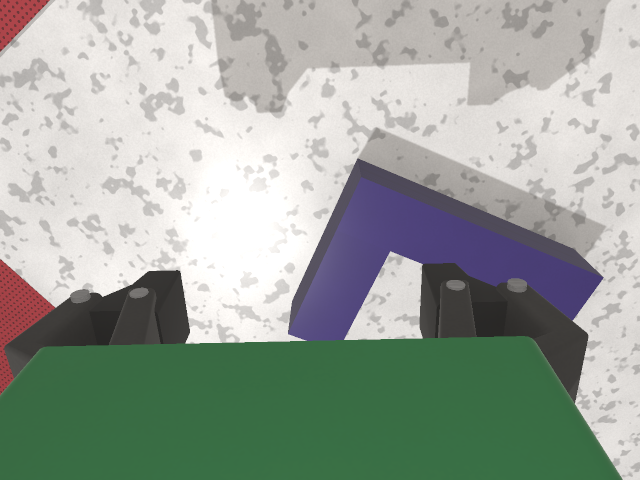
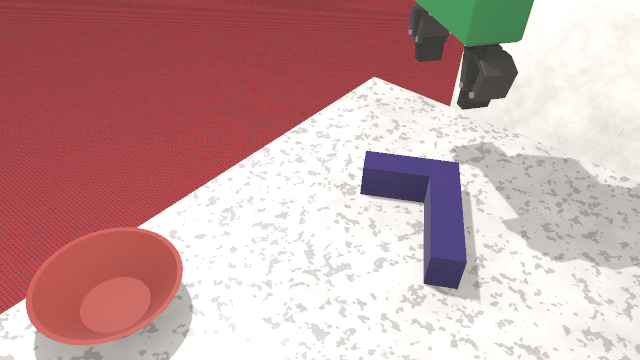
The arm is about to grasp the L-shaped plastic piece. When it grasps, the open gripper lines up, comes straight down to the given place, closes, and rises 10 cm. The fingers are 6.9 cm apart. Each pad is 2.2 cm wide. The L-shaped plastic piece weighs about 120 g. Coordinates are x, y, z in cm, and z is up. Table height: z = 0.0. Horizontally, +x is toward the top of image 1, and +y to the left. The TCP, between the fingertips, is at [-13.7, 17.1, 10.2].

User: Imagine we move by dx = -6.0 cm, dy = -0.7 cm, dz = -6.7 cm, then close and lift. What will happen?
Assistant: The fingers miss it, and close on air.
